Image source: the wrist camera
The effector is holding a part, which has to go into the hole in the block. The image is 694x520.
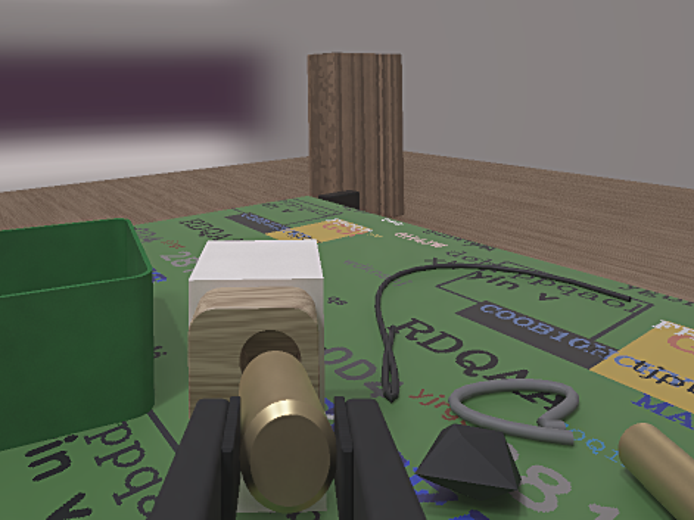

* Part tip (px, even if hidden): (274, 387)
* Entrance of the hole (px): (270, 360)
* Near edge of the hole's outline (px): (271, 329)
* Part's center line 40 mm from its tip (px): (286, 443)
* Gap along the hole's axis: 27 mm
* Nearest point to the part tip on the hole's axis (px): (267, 410)
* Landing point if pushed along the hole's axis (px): (276, 341)
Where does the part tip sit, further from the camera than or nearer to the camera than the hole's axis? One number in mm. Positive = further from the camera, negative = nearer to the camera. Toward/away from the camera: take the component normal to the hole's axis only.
-7
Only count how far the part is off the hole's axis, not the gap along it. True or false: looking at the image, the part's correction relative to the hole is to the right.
False
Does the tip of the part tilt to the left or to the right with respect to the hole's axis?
Left
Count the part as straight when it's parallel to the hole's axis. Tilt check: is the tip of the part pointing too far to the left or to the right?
left
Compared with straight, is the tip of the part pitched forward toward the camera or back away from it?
The tip is pitched back away from the camera.
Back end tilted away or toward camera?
toward
